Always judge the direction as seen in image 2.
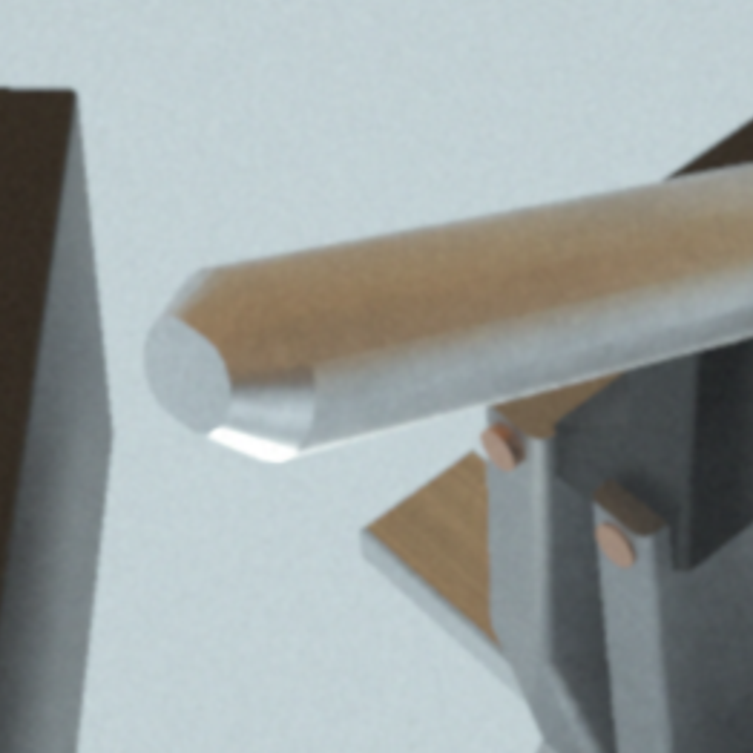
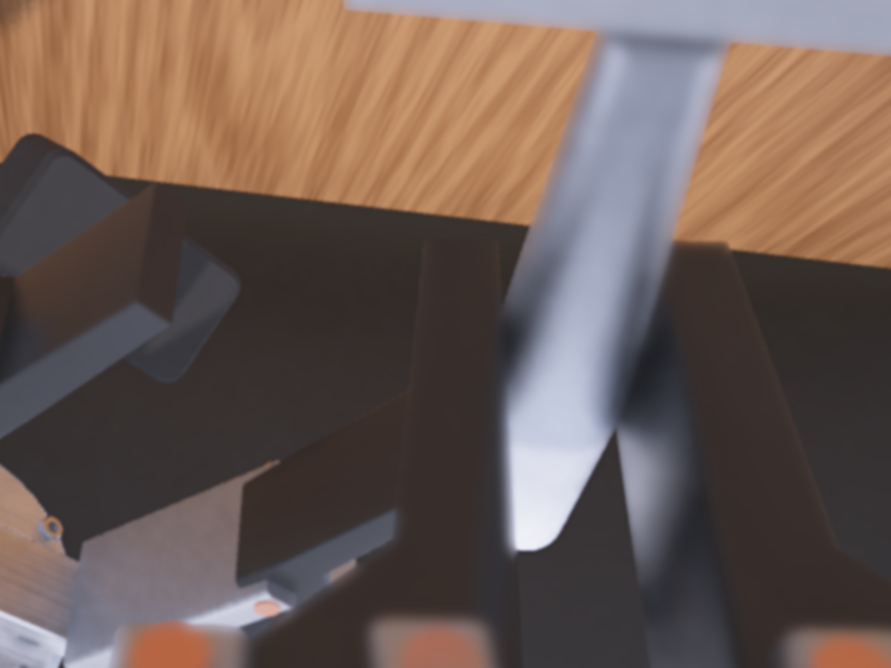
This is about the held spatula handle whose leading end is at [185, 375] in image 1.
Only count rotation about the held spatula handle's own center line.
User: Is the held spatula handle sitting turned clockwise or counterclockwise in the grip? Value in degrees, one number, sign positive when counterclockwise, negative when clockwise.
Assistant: -6
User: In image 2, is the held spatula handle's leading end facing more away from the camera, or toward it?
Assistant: away
